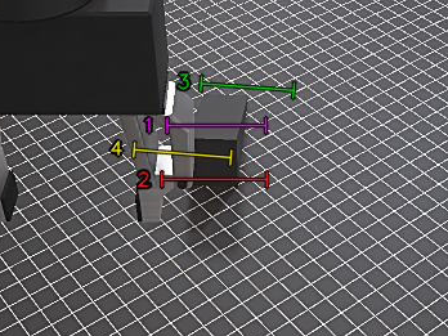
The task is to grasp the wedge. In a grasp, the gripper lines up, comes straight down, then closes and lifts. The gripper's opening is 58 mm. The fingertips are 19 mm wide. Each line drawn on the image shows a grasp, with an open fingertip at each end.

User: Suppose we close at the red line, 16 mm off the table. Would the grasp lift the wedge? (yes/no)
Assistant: no
